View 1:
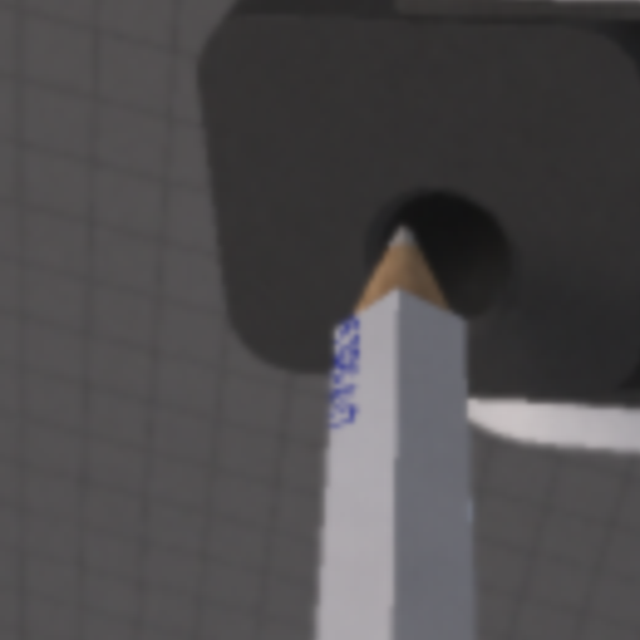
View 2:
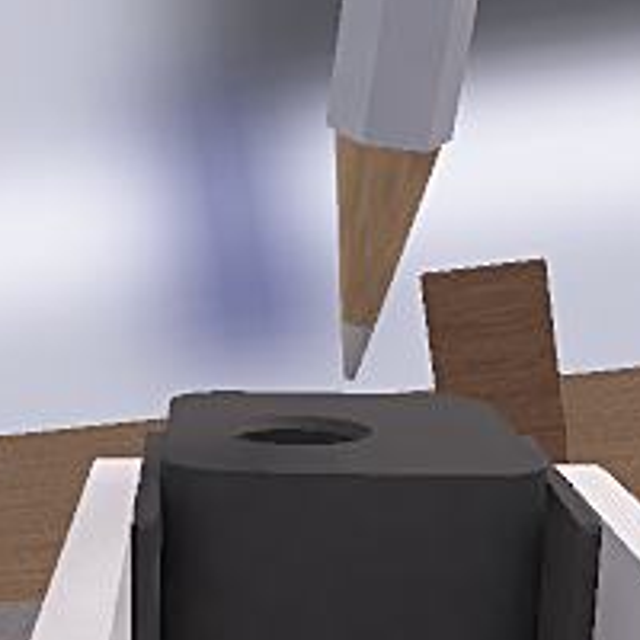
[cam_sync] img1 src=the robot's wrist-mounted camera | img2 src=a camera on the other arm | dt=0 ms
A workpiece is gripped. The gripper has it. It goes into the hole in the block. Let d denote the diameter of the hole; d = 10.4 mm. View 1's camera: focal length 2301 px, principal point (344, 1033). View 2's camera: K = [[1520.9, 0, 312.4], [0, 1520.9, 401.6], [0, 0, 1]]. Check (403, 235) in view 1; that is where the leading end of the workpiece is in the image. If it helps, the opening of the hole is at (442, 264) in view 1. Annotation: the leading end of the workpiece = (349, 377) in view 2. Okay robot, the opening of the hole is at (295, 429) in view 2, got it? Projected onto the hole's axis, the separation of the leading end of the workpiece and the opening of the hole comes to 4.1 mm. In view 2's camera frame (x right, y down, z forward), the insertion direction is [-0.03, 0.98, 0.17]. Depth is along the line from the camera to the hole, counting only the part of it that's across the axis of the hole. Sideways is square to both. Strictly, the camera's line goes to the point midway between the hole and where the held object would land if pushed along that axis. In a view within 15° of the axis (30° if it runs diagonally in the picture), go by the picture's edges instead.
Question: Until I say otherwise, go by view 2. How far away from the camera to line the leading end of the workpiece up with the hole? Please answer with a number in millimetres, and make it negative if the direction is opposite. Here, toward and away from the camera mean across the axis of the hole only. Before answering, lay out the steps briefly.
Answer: View 2: leading end at (349, 377), hole at (295, 429)
View 1: leading end at (403, 235), hole at (442, 264)
Let g be the gap along the axis, d the offset away from view 2's camera, and s the offset to the right in view 2
s ≈ 4.2 mm
In view 2 it looks 4.3 mm out along the axis: 0.98 g + 0.19 d = 4.3
In view 1 it looks -3.5 mm across the axis (right is positive): -0.92 d - 0.39 s = -3.5
Solving: g = 4.0 mm, d = 2.0 mm
=> -2.0
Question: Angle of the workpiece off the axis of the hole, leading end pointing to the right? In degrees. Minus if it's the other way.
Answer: -6
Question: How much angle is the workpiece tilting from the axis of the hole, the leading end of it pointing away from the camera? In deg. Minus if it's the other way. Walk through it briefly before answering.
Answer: If it were straight, the workpiece would be seen about 81° from end-on
It's seen about 66° from end-on
Its rear end leans 81 - 66 = 15° nearer to the camera, so its leading end points further from the camera
=> 15
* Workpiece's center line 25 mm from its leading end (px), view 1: (402, 388)
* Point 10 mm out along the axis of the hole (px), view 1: (408, 332)
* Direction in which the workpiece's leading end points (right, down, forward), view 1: [0.02, -0.66, 0.75]
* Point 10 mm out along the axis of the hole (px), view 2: (299, 306)
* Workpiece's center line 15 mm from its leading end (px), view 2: (377, 202)
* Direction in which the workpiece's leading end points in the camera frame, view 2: [-0.14, 0.90, 0.42]
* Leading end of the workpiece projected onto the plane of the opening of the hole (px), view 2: (347, 426)
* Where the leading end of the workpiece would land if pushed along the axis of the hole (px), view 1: (418, 208)
